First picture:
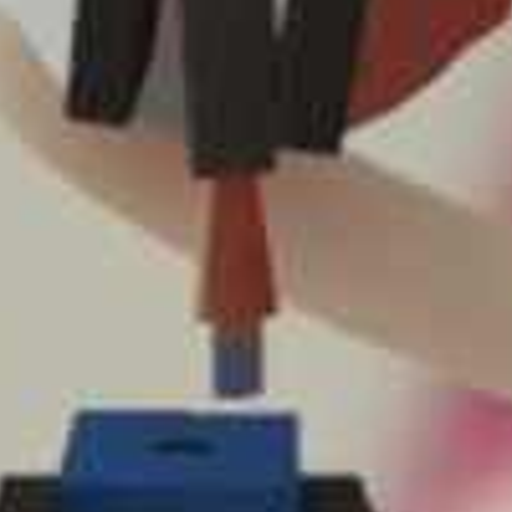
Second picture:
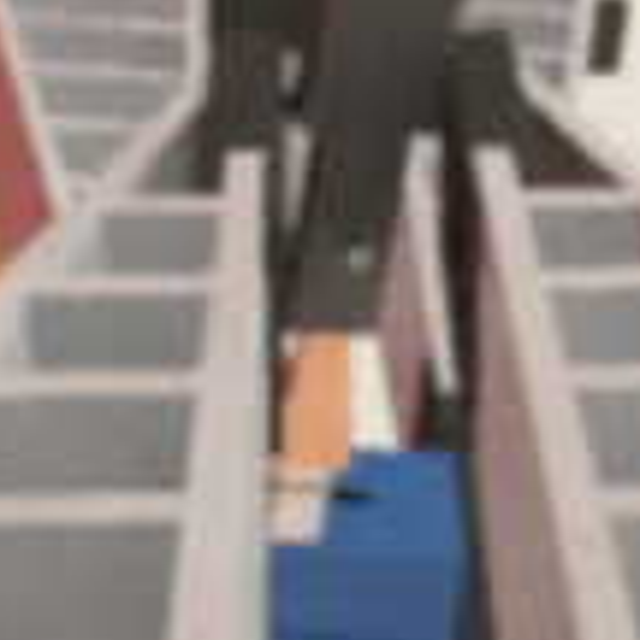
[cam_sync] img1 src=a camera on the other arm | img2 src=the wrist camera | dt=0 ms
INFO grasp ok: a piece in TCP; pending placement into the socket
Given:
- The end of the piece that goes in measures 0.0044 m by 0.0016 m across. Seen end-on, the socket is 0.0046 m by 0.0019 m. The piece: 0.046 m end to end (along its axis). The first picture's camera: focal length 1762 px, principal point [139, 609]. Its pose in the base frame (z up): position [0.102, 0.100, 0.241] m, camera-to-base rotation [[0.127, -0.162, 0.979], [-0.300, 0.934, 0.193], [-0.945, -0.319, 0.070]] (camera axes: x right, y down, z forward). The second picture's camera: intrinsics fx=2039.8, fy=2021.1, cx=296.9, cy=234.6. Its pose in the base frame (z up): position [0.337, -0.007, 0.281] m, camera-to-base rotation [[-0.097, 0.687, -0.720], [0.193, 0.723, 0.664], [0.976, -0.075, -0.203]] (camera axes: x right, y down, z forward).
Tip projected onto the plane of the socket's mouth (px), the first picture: [237, 410]
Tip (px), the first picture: [237, 395]
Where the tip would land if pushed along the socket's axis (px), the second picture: [289, 549]
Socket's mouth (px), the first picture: [182, 446]
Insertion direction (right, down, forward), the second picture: [-0.10, 0.89, 0.44]
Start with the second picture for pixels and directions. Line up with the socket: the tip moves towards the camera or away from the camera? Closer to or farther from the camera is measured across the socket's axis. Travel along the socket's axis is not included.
Away
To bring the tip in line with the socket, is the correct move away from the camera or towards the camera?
Away
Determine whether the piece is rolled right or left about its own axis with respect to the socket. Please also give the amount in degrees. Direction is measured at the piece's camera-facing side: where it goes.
Can't tell exactly from this view: somewhere between 5° left and 40° right. I'd look again from closer, or from another side.
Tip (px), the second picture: [290, 535]
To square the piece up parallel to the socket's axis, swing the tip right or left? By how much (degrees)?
Right, 3°
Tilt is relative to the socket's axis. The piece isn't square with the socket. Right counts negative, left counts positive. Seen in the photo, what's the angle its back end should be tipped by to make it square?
3°
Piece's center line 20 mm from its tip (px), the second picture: [332, 300]
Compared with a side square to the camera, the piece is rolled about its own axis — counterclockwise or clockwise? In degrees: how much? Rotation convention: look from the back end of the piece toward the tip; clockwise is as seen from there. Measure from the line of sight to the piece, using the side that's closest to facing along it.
Hard to tell from this view: probably between 6° clockwise and 40° counterclockwise. I'd look again from closer, or from another side.
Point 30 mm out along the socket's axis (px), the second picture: [388, 146]
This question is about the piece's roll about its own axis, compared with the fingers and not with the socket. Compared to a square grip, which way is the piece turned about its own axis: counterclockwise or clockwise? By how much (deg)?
Unclear from this view: probably between 21° clockwise and 25° counterclockwise. I'd look again from closer, or from another side.
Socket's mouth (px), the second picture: [341, 495]
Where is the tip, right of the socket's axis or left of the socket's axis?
Left
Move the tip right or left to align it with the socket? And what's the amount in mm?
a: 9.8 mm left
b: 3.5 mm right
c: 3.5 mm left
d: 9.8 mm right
b
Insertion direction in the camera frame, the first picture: [0.01, 0.89, 0.46]
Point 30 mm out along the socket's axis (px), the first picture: [185, 43]
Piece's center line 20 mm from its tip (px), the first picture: [231, 145]
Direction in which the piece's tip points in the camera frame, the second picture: [-0.15, 0.89, 0.43]
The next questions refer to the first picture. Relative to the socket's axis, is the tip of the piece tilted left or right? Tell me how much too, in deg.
Right, 3°
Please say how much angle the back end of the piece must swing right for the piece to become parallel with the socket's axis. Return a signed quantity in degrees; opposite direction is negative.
3
